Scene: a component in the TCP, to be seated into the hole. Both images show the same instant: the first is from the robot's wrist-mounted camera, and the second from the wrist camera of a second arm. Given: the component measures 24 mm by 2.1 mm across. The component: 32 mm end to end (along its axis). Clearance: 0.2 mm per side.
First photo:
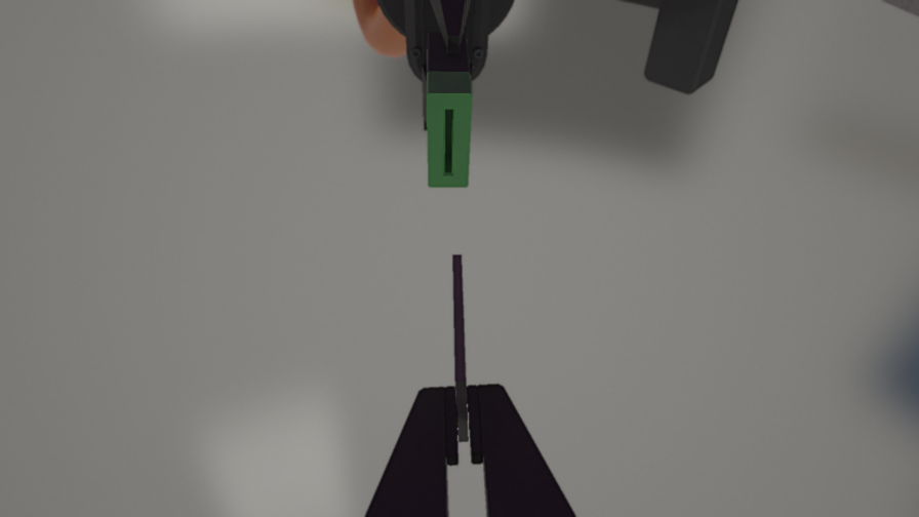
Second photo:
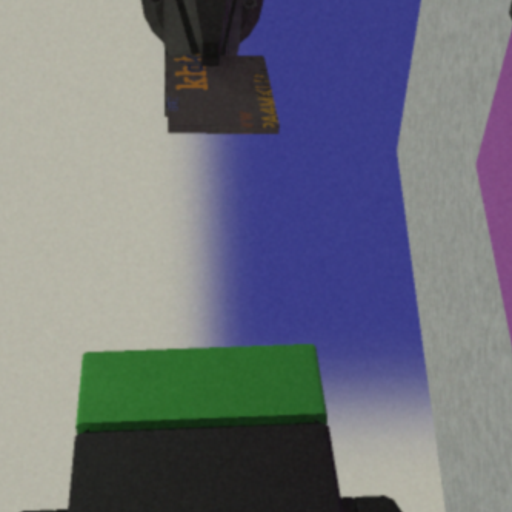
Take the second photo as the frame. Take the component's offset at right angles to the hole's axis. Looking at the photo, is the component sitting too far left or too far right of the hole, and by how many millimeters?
Too far right, 6.9 mm

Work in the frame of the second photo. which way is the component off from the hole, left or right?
right

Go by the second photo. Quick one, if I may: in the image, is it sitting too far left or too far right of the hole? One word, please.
right

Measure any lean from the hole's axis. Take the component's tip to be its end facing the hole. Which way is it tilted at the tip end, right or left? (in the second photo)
right

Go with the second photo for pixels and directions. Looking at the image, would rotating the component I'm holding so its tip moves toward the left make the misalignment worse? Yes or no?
No
